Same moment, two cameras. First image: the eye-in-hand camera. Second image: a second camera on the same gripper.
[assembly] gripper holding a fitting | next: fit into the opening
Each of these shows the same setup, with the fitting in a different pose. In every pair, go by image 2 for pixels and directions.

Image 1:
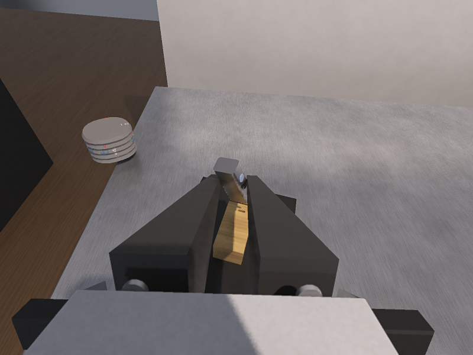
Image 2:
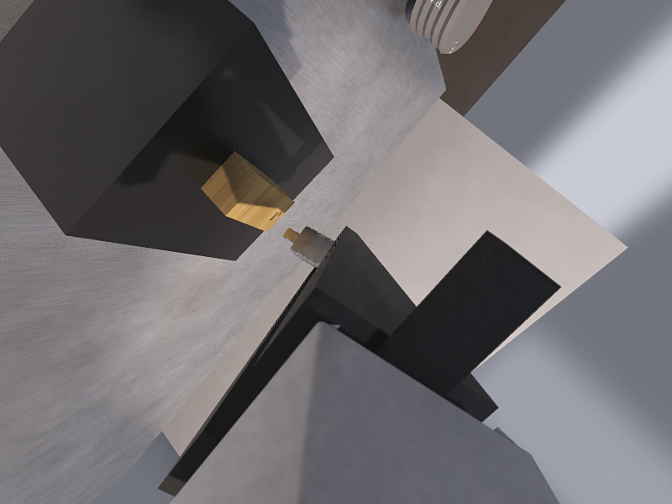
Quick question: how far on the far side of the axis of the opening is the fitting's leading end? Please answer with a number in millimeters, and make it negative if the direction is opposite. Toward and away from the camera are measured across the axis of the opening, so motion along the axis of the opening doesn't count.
0.2
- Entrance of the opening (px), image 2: (274,216)

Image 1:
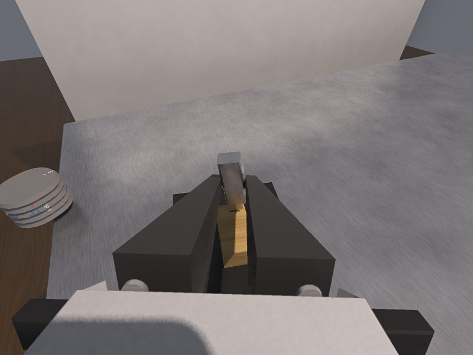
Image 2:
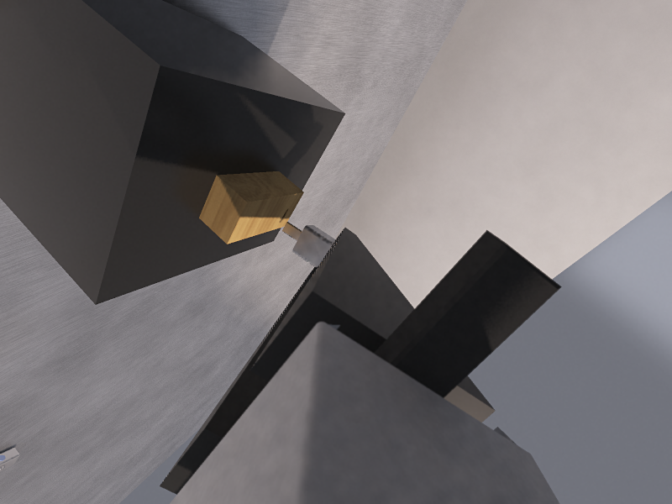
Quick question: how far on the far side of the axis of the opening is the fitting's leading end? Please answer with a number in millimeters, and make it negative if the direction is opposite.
0.9
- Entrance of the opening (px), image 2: (285,213)

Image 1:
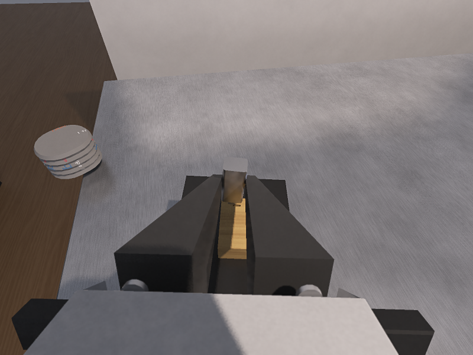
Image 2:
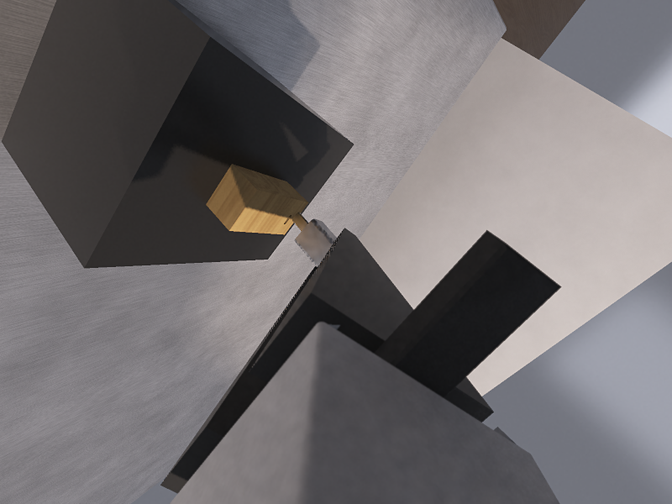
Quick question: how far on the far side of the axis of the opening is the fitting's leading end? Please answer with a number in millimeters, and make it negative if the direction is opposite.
-1.2
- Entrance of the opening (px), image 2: (287,219)
